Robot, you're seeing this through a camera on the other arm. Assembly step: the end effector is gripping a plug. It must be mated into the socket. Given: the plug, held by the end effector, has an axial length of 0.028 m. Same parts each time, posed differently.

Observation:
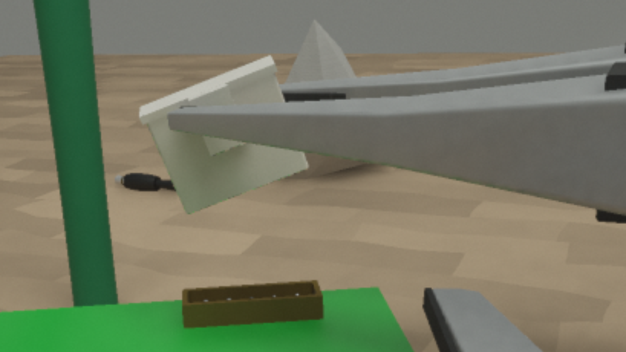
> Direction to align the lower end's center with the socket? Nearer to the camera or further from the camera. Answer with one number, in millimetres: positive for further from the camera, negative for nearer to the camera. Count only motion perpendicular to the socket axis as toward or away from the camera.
-3.5

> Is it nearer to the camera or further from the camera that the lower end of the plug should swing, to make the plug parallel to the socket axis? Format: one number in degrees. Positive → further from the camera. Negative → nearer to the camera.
-8

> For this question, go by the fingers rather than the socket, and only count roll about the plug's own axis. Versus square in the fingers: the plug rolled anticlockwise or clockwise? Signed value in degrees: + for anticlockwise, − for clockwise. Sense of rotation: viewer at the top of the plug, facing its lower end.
28

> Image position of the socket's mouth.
[251, 292]

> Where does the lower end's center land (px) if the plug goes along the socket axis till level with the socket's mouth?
[251, 287]

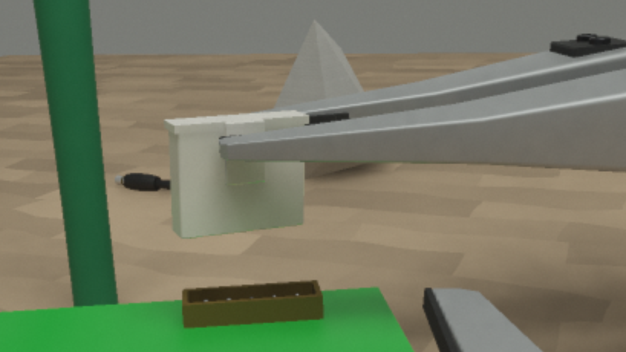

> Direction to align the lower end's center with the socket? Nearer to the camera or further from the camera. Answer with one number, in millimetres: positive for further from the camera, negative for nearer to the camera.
0.6

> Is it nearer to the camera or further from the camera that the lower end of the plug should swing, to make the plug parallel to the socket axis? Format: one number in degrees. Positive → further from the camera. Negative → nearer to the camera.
1

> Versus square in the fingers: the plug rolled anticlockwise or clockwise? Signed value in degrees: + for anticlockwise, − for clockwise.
18

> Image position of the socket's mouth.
[251, 292]

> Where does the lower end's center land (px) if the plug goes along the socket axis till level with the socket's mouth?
[242, 293]

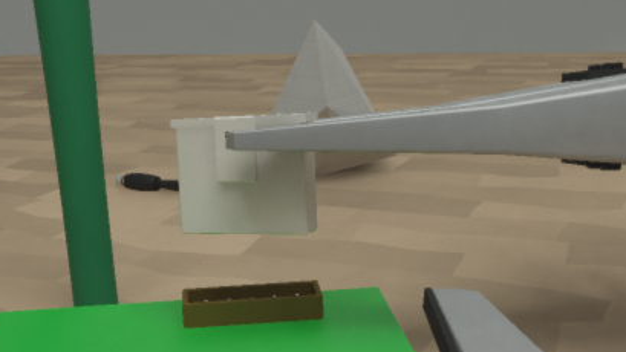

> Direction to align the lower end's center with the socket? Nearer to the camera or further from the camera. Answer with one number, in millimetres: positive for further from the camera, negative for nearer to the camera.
8.7

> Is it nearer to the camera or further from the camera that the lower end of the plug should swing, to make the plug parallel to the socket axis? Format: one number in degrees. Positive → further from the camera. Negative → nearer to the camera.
10

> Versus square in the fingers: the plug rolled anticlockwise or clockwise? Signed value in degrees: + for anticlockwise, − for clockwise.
-26

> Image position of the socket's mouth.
[251, 292]

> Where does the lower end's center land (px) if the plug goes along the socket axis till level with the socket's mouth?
[252, 305]

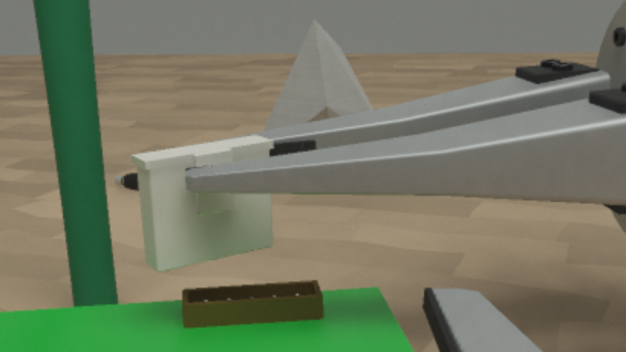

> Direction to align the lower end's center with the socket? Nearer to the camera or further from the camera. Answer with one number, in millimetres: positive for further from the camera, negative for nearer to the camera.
0.1

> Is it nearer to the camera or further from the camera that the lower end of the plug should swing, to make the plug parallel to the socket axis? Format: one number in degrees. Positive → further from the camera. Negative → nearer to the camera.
0

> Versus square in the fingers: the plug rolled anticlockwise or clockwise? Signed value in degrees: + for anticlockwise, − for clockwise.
25

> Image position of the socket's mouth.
[251, 292]

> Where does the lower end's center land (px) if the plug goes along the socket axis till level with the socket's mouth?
[213, 294]

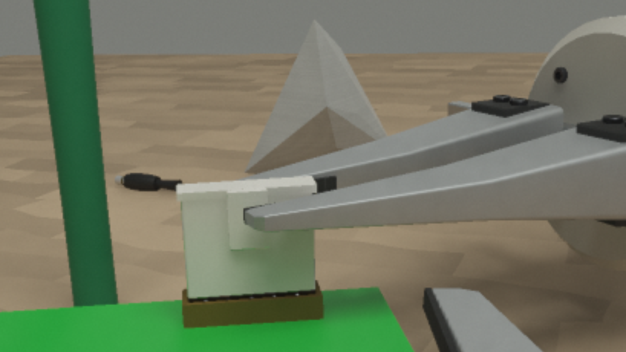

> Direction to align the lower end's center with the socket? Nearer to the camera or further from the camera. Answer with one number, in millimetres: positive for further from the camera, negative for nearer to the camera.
0.0

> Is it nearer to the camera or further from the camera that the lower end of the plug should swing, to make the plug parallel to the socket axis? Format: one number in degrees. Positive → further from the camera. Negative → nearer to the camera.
0

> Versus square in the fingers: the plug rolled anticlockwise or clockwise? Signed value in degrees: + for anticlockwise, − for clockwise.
-19

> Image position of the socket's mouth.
[251, 292]

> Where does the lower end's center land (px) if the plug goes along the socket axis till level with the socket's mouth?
[251, 292]
